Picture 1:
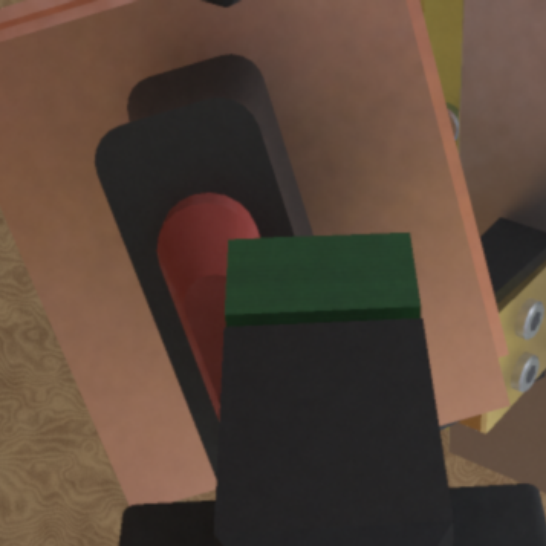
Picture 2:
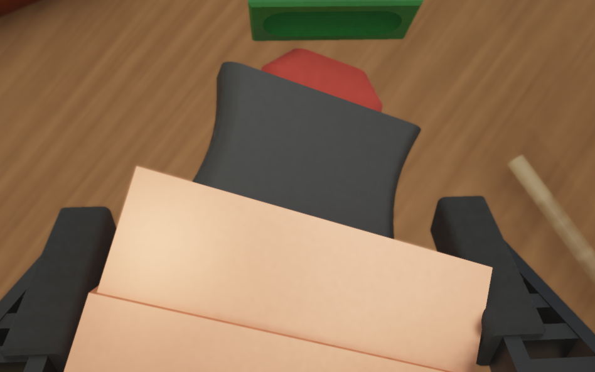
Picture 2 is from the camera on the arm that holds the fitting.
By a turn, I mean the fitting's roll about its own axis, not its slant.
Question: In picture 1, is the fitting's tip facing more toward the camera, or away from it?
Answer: toward
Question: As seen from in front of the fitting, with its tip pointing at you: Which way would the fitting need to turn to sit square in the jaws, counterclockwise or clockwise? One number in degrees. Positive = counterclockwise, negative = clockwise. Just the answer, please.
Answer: -14
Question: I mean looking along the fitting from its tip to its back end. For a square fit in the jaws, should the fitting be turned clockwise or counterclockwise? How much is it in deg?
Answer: clockwise, 14°
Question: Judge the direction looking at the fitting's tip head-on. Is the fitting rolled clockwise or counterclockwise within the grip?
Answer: counterclockwise
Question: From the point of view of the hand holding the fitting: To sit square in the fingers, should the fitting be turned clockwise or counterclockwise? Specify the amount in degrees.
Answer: counterclockwise, 14°
